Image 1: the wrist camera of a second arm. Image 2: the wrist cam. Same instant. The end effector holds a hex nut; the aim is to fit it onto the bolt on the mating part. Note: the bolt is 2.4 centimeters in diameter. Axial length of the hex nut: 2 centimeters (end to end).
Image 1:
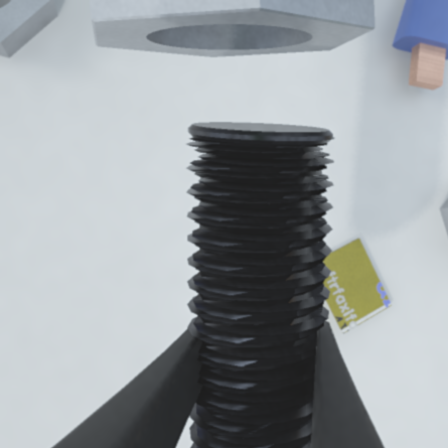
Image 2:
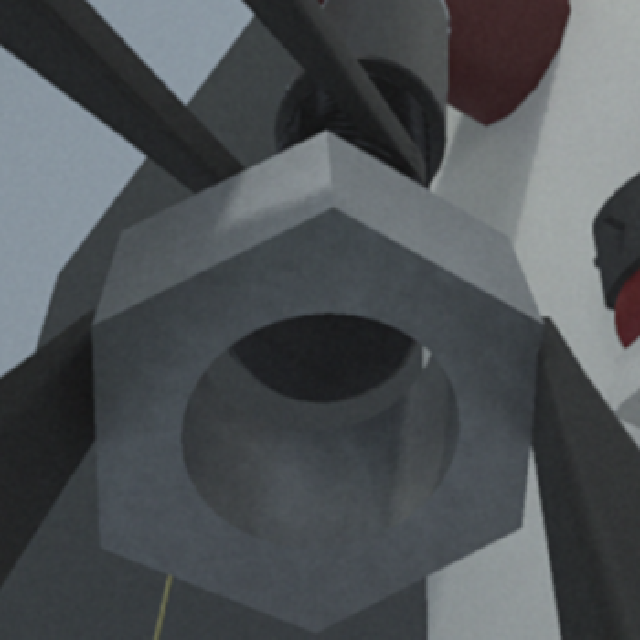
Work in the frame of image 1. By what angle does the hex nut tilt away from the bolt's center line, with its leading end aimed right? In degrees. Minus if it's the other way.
4.3
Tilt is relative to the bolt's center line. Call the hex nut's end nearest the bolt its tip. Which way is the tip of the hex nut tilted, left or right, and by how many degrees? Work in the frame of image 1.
Right, 4.3 degrees
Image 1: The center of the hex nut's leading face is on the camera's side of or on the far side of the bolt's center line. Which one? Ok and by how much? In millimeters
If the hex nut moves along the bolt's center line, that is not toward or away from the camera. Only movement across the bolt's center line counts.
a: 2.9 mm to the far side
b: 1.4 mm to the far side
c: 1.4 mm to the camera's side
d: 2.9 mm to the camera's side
d
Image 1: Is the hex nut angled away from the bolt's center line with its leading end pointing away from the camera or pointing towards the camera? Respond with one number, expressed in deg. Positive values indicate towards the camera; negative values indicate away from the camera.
5.4
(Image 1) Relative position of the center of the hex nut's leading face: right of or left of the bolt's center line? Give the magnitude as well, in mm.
left, 4.7 mm
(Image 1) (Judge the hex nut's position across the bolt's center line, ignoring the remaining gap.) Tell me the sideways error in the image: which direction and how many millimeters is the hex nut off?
Left, 4.7 mm
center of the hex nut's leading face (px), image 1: (231, 38)
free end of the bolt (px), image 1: (262, 126)
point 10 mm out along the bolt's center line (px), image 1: (262, 63)
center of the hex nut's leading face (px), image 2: (319, 330)
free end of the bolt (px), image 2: (321, 319)
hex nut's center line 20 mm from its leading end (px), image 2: (323, 432)
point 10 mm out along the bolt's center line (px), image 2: (312, 360)
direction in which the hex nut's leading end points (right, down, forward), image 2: [-0.23, -0.37, 0.90]
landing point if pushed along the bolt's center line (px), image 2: (330, 277)
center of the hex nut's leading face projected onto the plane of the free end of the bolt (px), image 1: (231, 126)
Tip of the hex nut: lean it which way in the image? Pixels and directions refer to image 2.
Right
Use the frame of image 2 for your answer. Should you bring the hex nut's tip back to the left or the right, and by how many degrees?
The right, 6.8°
